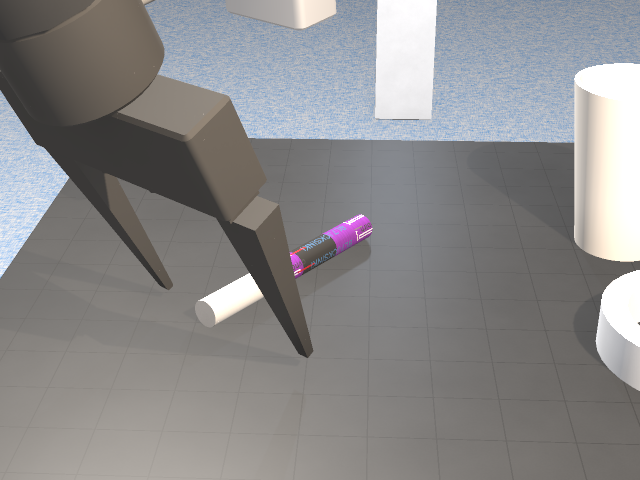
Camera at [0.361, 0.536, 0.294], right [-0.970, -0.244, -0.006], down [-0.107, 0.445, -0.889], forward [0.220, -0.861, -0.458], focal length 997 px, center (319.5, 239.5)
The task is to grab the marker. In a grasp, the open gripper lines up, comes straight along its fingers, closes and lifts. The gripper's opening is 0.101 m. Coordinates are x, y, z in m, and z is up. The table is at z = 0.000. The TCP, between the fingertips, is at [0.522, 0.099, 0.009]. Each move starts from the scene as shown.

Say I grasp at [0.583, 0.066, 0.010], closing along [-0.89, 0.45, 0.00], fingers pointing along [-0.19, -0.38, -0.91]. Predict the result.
A finger hits the marker on the way in.

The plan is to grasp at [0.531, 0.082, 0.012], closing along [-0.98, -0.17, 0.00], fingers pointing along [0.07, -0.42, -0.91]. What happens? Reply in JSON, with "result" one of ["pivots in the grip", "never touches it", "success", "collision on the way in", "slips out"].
{"result": "slips out"}
